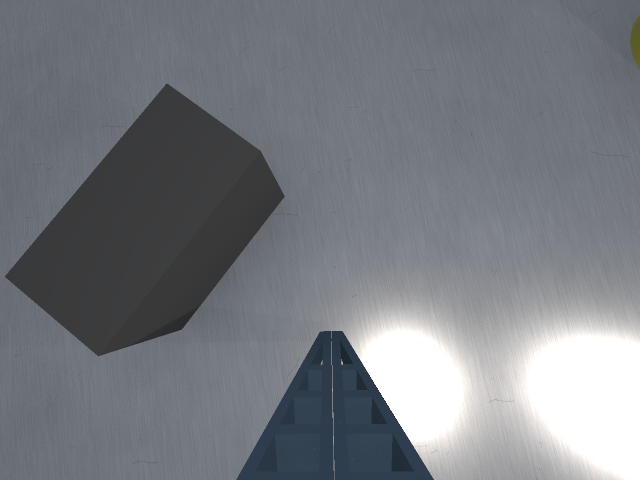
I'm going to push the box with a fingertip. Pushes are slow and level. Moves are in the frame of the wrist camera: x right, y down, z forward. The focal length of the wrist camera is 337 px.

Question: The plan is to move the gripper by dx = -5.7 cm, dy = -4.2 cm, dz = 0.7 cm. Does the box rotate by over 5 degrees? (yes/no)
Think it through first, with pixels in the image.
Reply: The push goes from [331, 338] to [206, 242].
In the image, it goes mostly left.
The center of mass is at [175, 227]. Projected to the push's height, it's at [198, 235].
The push's line passes through the center of mass.
Pushing left, through the center of mass, slides it with almost no turn.
Answer: no
